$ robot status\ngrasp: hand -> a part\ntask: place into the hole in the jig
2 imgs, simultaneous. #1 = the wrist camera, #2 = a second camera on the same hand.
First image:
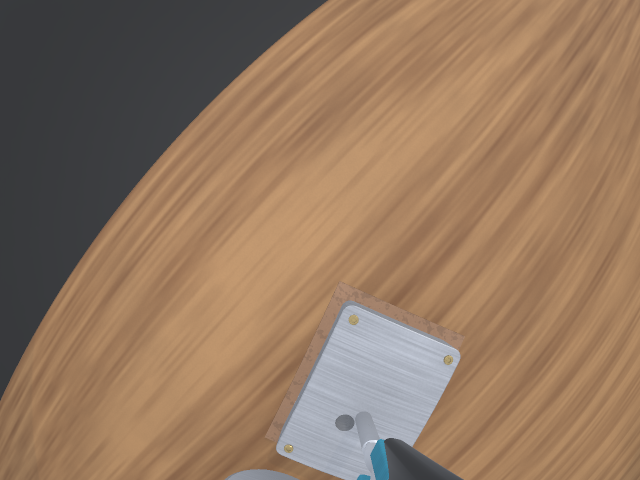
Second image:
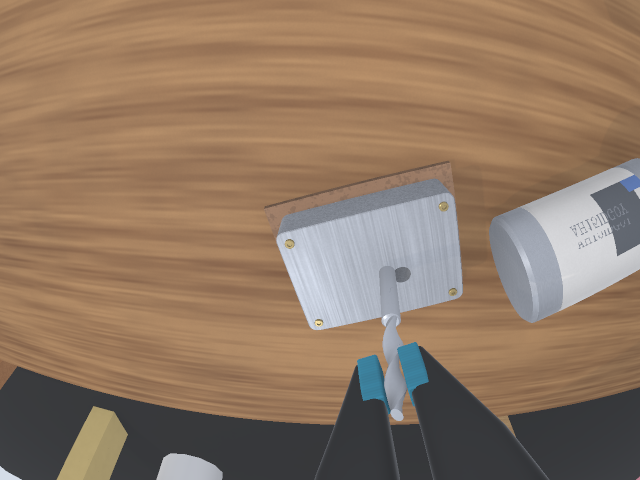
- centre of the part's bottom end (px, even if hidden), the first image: [363, 418]
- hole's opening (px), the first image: [344, 422]
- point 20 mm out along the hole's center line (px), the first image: [345, 444]
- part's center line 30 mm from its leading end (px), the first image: [371, 446]
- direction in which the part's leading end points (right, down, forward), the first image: [0.02, 0.15, 0.99]
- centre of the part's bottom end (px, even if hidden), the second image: [386, 271]
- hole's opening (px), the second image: [401, 274]
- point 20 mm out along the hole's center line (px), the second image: [410, 301]
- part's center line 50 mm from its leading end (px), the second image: [393, 357]
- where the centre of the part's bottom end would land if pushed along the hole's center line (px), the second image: [386, 268]
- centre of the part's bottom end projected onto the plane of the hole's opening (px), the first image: [362, 415]
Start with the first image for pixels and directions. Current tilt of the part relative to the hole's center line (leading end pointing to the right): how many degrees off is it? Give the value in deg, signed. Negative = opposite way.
-2.1
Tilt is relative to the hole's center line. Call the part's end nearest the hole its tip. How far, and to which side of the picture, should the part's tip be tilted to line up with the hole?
2.1° to the right
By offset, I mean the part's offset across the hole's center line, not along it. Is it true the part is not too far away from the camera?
Yes
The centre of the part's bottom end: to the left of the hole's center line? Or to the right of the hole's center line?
right
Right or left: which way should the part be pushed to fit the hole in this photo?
It should be pushed to the left.
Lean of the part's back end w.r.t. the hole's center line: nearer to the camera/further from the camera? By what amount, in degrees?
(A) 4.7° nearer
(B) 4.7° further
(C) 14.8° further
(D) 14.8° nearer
A
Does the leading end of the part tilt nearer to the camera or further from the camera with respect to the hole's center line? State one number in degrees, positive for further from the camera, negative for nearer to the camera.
+4.7
